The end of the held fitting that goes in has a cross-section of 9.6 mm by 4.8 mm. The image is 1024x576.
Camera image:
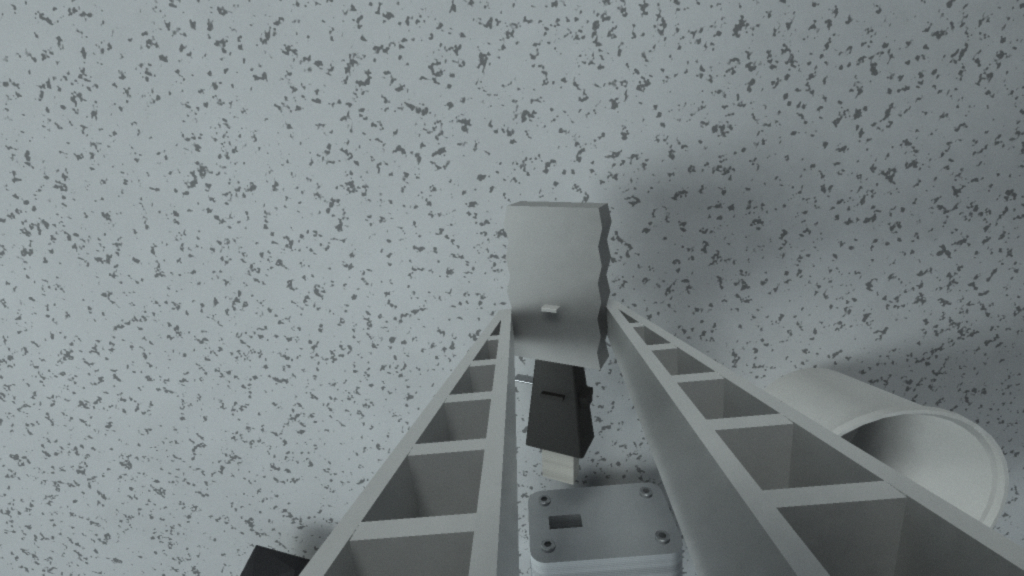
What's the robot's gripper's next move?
Tilt the held fitting's tail end 3° left, pivoting on its tip. Turn it 25° counterclockwise, as seen from its tail end. Move the held fitting 4.3 mm away from the camera. Then guide it straight in.
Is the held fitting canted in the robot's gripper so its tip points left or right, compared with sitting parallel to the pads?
left
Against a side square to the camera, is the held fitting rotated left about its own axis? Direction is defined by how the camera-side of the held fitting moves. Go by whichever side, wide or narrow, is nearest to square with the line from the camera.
yes
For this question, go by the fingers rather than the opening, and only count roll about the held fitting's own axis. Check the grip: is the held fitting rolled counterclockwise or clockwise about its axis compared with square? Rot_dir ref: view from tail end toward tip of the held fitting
clockwise
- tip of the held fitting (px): [560, 475]
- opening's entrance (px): [565, 521]
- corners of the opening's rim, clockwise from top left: [548, 516], [580, 513], [582, 526], [549, 529]
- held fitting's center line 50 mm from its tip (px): [558, 317]
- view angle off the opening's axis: 47°
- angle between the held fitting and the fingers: 90°
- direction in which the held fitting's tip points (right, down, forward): [0.04, 0.95, 0.30]
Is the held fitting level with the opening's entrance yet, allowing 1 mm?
no
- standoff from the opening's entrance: 20.7 mm
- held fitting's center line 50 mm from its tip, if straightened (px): [547, 318]
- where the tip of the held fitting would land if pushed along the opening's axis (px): [565, 531]
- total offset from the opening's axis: 4.3 mm
